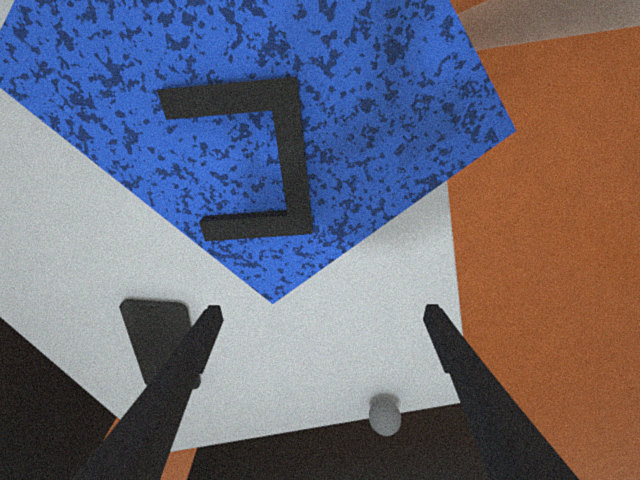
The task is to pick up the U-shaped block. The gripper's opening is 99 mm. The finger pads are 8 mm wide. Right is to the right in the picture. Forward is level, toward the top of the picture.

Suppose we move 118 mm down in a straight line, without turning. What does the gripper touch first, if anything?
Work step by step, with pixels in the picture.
Path of the gripper's tip: [322, 312] to [322, 212]
Height above the table: 138 mm to 20 mm
Nothing is in the way.
Answer: Nothing
